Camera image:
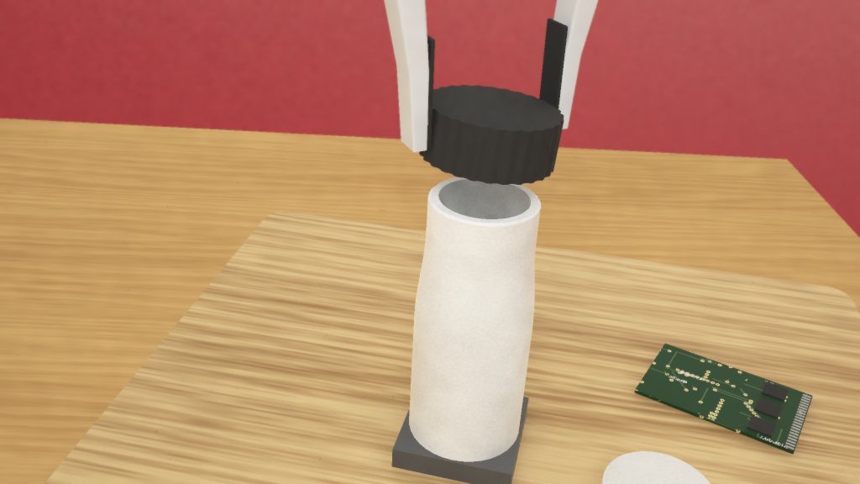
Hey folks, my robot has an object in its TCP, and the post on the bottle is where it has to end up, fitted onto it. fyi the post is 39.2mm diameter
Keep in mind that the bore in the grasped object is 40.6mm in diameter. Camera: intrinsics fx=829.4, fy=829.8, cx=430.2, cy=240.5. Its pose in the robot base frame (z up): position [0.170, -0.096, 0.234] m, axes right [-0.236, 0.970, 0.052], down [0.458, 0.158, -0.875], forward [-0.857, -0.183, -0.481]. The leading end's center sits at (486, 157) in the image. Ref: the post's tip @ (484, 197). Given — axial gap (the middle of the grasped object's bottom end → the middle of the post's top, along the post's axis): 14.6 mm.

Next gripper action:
Swing the object's rear end 4 deg to the left and 2 deg nearer to the camera, pivoting on its leading end. Shift the object 1 mm to the right and 1 mm nearer to the camera. Then guide it straight on.

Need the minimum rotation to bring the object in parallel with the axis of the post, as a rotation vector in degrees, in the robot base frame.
[4, 3, 0]

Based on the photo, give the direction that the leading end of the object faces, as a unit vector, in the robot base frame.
[0.05, -0.06, -1.00]

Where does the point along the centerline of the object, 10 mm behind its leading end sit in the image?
(490, 129)

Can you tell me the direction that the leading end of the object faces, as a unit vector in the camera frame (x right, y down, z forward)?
[-0.12, 0.89, 0.45]

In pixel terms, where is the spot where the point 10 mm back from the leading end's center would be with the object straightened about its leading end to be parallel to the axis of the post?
(488, 129)

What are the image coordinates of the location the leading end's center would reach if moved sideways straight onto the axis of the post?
(488, 159)

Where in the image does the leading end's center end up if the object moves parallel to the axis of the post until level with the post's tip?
(482, 196)
